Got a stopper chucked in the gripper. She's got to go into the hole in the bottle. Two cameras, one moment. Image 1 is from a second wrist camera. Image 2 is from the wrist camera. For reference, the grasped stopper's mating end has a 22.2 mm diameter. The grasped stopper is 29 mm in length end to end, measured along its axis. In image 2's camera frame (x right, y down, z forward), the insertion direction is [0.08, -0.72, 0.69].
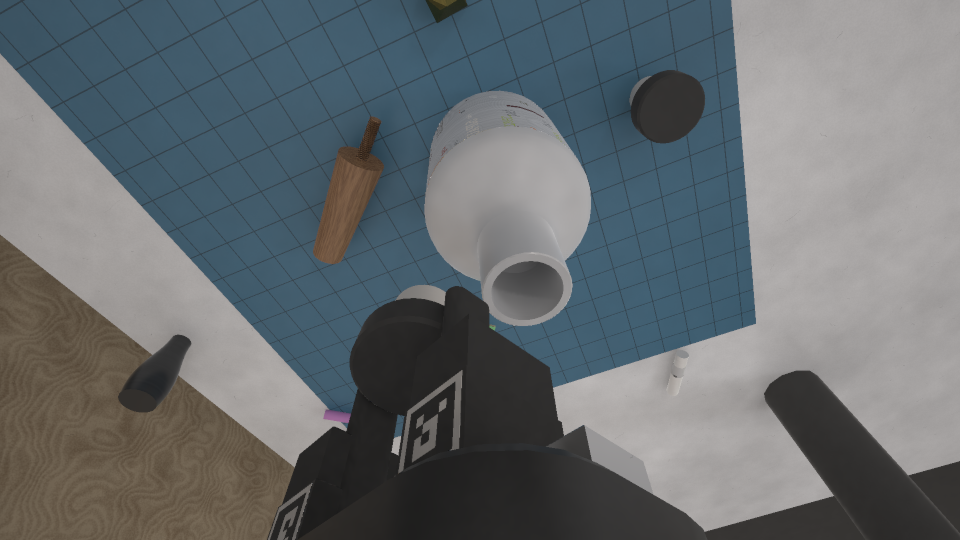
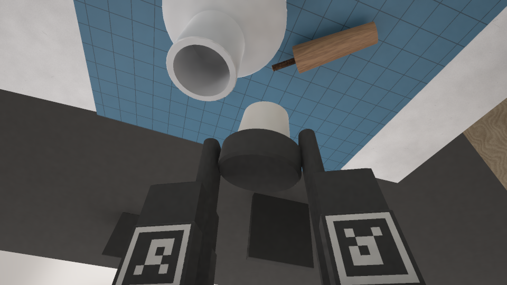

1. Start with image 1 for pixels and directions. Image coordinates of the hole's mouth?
(527, 291)
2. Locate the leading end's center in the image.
(425, 313)
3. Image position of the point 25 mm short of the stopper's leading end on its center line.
(413, 362)
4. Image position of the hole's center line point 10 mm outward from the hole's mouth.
(532, 311)
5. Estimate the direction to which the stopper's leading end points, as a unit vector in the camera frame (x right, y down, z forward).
[0.01, -0.42, 0.91]
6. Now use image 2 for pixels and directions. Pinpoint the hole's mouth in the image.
(201, 72)
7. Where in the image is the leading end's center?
(266, 117)
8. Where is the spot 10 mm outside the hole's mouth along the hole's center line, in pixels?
(195, 86)
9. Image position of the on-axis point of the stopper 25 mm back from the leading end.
(259, 167)
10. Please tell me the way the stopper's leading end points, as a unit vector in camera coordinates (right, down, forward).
[0.13, -0.81, 0.57]
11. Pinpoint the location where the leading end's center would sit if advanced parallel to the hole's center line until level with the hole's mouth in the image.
(266, 111)
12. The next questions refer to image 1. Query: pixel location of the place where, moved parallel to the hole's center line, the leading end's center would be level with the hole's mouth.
(425, 304)
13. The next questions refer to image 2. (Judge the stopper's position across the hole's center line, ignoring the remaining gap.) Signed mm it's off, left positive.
-30.2 mm
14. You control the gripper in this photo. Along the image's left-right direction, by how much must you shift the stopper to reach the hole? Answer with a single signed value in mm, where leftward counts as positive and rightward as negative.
+30.2 mm
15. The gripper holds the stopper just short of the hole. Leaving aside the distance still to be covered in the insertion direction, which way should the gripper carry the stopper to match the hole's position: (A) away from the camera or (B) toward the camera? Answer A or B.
B
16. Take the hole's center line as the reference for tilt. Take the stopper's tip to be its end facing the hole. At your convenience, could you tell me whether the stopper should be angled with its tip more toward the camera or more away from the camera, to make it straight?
Away
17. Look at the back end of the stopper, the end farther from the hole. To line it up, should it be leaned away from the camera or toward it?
Toward it
